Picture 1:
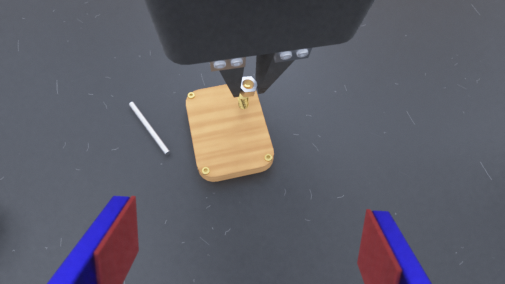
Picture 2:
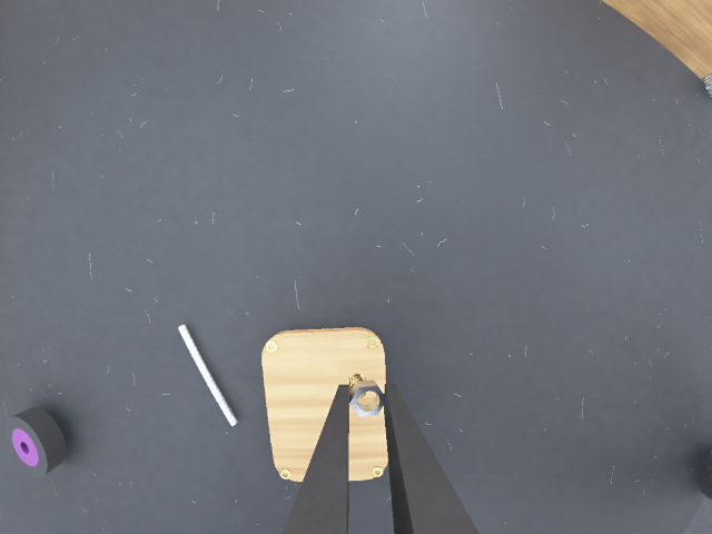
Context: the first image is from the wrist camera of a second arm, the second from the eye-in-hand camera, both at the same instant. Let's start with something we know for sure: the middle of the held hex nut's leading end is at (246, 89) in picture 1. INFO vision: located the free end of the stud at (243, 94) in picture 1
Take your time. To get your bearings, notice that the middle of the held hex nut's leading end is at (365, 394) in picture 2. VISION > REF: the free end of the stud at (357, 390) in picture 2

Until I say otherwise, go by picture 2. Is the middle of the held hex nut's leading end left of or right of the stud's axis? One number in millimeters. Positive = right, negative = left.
2.8
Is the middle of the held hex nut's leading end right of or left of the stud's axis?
right
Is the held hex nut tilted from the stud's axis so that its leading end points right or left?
left
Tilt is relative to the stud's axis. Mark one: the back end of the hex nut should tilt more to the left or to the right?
left
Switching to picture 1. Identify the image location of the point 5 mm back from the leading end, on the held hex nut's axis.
(247, 85)
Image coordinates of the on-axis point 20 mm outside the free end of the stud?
(242, 77)
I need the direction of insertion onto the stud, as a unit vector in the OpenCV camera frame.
[0.00, 0.49, 0.87]
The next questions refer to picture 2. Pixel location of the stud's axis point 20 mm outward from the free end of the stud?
(358, 407)
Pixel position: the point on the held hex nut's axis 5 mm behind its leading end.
(367, 399)
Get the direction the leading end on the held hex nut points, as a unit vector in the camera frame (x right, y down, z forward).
[-0.16, -0.07, 0.98]
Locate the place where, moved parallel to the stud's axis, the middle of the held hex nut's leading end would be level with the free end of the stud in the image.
(364, 390)
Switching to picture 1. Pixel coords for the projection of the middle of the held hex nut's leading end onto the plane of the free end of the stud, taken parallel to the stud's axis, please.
(246, 94)
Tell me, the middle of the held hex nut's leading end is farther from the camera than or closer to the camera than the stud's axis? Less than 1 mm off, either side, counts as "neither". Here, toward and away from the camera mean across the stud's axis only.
neither
